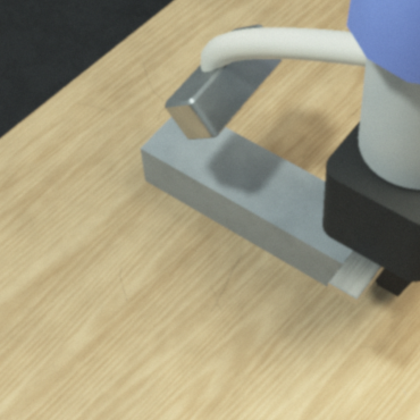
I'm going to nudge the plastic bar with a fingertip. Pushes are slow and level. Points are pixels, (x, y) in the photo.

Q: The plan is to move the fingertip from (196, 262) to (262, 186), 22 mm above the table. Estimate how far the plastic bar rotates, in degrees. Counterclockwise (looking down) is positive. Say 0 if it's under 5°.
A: 0
